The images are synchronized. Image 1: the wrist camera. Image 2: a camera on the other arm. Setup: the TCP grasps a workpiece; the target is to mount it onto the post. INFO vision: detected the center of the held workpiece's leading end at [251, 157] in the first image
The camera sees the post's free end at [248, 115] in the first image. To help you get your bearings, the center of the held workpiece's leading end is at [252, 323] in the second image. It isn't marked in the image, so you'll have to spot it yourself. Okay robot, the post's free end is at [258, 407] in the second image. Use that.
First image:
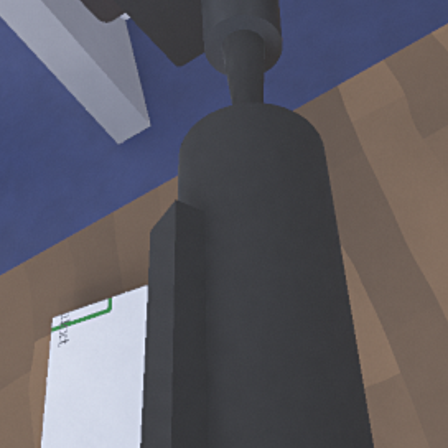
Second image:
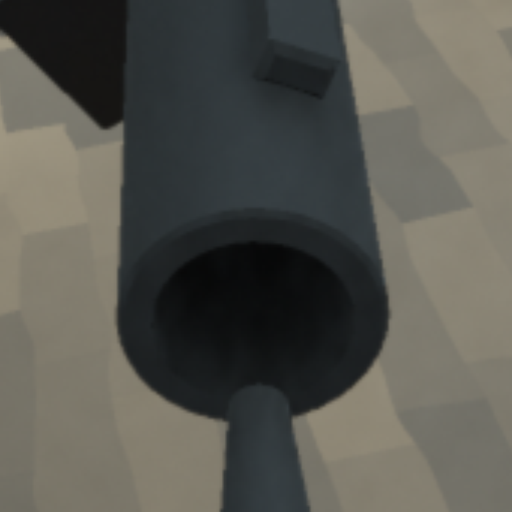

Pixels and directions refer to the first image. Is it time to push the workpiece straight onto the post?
Yes. It's lined up and straight, so guide it straight on.
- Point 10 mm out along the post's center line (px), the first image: [254, 192]
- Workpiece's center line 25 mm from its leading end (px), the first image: [270, 414]
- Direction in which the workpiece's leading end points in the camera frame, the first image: [0.00, -0.53, 0.85]
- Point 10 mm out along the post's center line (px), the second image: [249, 265]
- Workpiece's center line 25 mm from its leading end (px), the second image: [235, 46]
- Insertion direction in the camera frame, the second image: [0.00, 0.46, -0.89]
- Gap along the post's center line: 5.7 mm
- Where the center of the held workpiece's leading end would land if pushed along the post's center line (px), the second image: [258, 407]
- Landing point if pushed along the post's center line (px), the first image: [248, 115]
